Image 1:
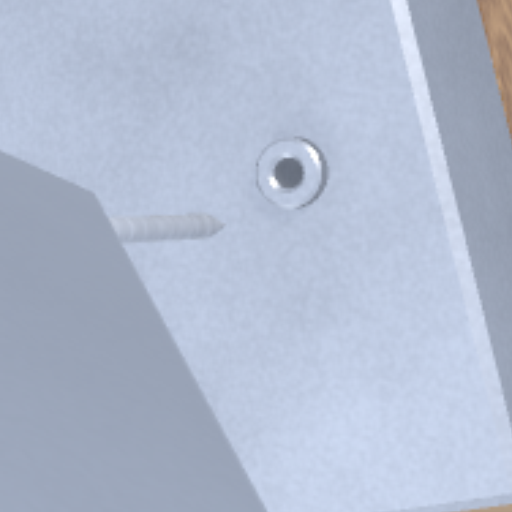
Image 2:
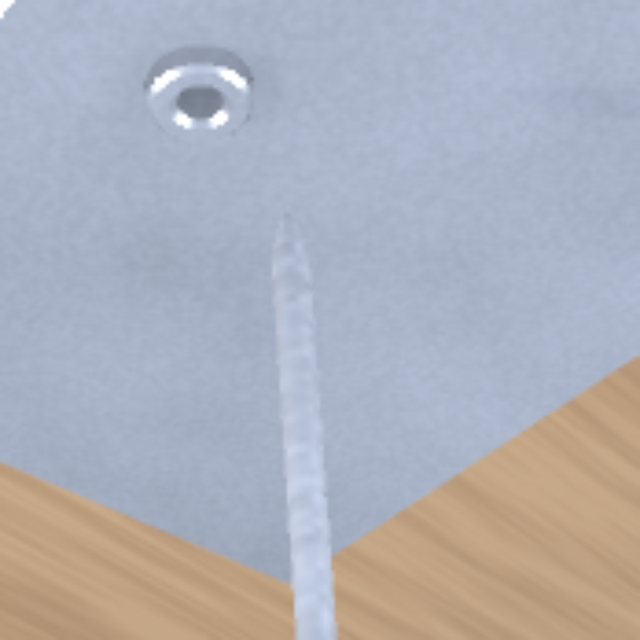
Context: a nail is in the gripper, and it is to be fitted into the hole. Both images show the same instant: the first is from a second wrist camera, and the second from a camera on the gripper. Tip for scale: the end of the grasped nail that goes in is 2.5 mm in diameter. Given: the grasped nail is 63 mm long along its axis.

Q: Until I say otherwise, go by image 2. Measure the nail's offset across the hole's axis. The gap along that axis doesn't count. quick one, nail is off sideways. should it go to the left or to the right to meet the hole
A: to the left
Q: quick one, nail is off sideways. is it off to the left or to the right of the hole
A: to the right
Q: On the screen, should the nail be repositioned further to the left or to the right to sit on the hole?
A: It should be repositioned further to the left.
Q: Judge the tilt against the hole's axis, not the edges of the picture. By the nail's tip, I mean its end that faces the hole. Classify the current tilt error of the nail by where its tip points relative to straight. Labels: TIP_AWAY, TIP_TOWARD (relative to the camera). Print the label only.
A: TIP_TOWARD
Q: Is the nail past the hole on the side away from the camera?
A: No
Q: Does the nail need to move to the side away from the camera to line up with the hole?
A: Yes
